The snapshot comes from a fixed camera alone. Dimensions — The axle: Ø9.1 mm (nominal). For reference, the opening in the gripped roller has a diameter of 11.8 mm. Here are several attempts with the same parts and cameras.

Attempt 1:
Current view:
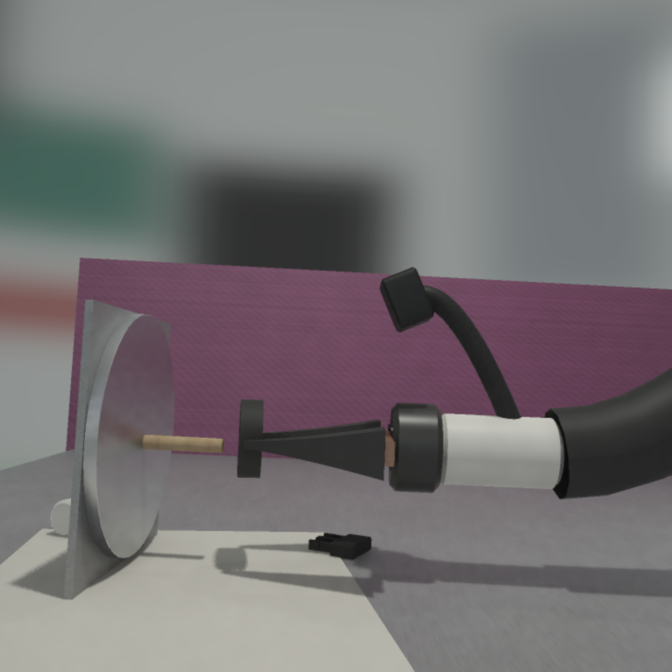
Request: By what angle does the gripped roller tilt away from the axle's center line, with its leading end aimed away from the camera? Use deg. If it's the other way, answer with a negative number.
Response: -9
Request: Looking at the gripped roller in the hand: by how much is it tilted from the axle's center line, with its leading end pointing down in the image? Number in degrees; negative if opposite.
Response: +1
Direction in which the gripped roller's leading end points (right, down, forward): [-0.99, -0.05, -0.13]
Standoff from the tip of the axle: 10 mm

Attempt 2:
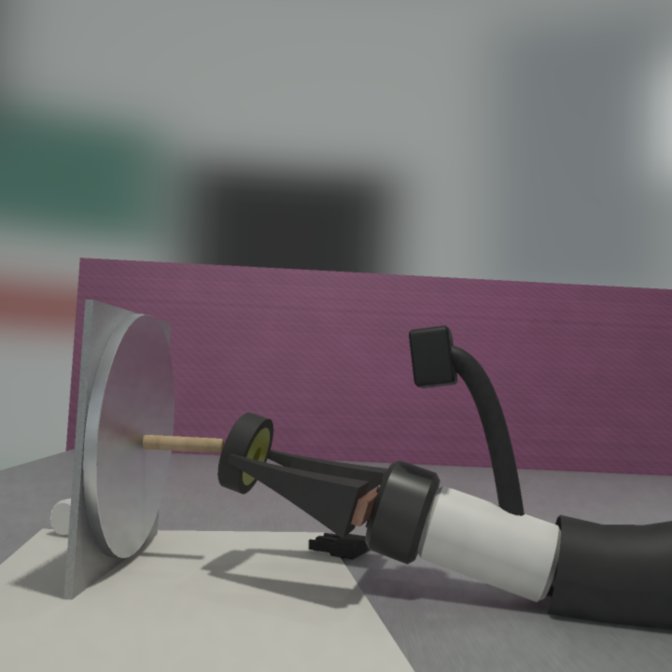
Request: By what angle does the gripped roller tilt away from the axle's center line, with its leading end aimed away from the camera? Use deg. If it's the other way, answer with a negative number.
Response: +10
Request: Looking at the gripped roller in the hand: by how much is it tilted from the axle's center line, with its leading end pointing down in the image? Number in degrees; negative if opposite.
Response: -16
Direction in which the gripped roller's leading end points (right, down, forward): [-0.93, -0.28, 0.25]
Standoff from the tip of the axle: 9 mm

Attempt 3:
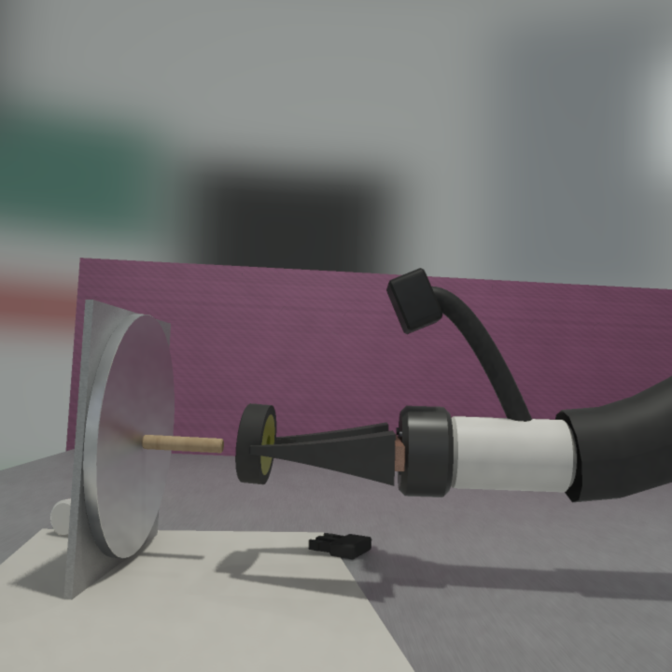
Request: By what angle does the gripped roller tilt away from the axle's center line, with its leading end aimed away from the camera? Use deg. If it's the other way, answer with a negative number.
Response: +4
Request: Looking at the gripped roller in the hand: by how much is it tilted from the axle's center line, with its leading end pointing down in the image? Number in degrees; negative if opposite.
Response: -2
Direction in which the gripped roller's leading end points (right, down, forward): [-0.99, -0.07, 0.12]
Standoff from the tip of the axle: 15 mm

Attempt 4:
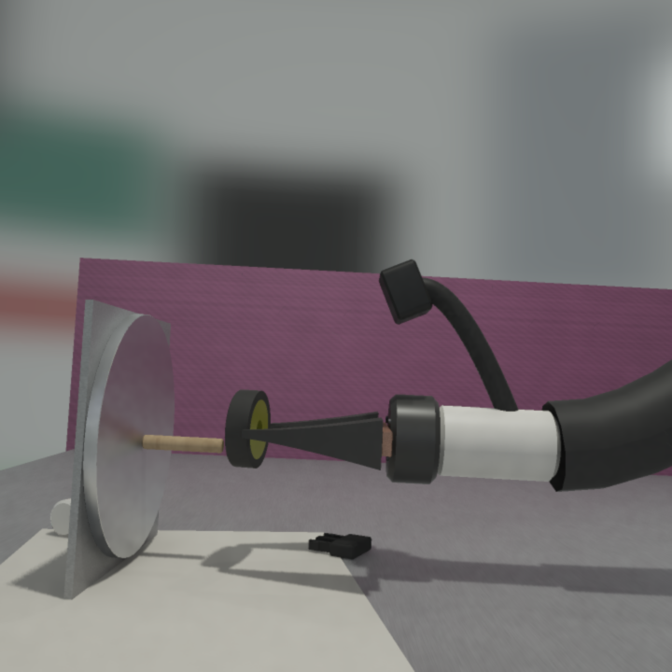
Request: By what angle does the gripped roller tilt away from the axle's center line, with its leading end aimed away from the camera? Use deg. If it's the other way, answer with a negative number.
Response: +9
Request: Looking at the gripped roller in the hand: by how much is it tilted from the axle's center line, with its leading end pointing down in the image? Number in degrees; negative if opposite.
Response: -1
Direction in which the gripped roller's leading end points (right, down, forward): [-0.98, -0.04, 0.20]
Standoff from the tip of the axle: 8 mm

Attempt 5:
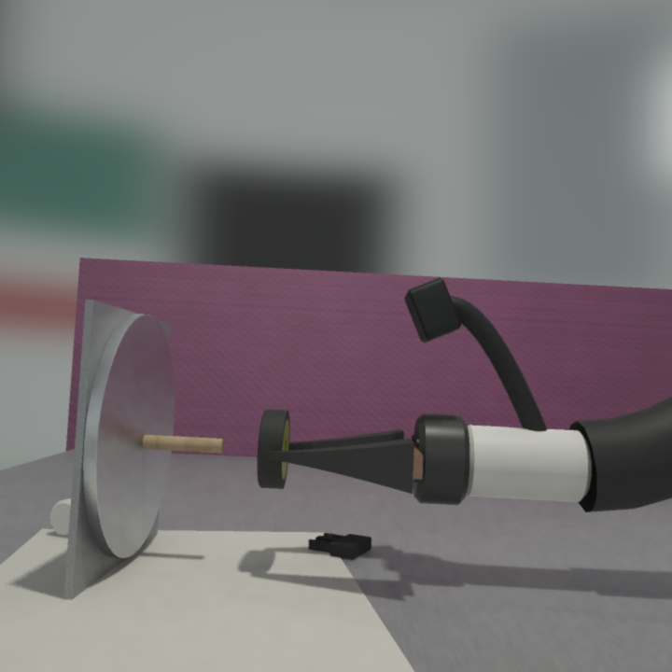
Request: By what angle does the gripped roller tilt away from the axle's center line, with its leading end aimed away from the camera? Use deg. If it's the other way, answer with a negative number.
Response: 0
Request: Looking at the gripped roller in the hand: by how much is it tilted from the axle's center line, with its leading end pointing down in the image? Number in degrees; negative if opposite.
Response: 0
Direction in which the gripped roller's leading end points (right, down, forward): [-1.00, -0.05, 0.04]
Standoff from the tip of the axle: 26 mm

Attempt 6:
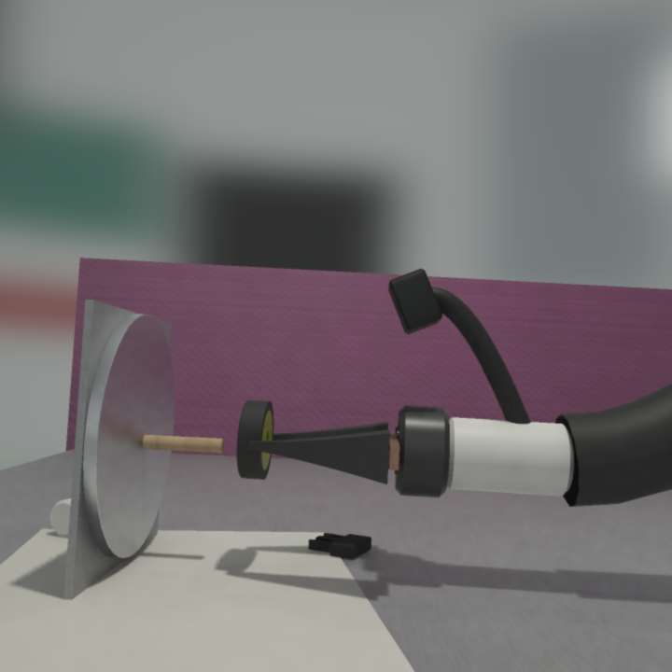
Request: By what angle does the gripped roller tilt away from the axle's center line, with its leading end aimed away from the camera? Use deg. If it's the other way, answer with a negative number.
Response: +2
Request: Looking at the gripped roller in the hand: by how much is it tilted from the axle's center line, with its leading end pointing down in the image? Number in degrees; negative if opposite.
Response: -1
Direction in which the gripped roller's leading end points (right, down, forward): [-1.00, -0.05, 0.07]
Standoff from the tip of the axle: 14 mm

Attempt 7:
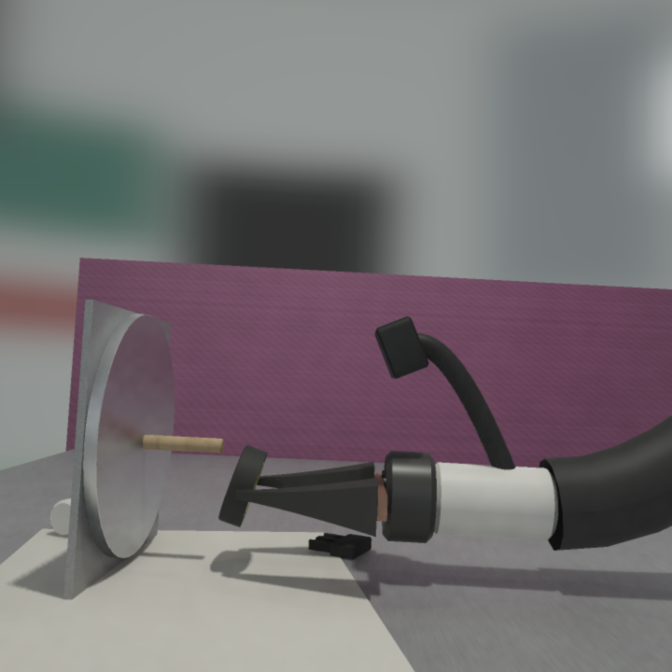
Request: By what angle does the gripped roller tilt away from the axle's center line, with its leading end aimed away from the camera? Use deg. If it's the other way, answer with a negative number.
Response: -6
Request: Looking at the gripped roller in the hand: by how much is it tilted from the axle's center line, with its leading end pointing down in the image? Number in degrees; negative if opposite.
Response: -16
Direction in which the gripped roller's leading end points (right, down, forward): [-0.94, -0.34, -0.01]
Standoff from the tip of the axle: 8 mm

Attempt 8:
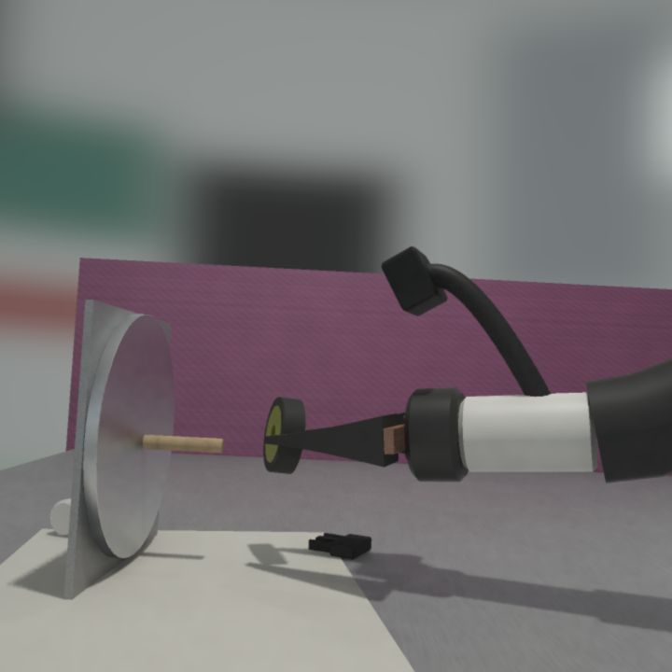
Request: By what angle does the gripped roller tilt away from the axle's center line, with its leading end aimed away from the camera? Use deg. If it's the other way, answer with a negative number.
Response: -21
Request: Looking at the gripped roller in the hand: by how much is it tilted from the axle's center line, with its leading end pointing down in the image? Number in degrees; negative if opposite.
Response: -4
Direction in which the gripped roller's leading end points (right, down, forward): [-0.94, -0.17, -0.31]
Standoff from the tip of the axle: 30 mm
